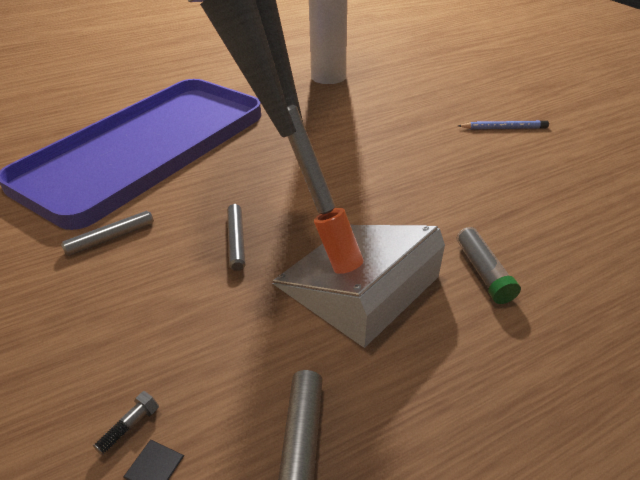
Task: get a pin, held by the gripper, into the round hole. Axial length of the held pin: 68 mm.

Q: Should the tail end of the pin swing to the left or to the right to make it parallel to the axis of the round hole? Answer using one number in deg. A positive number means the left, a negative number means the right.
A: 0
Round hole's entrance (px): (328, 214)
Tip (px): (327, 211)
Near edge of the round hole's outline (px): (329, 217)
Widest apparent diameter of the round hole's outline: 19 px
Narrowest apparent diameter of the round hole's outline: 6 px
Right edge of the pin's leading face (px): (333, 208)
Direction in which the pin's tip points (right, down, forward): [0.36, 0.87, 0.34]
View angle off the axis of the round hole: 72°
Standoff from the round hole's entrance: 2 mm
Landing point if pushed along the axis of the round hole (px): (328, 214)
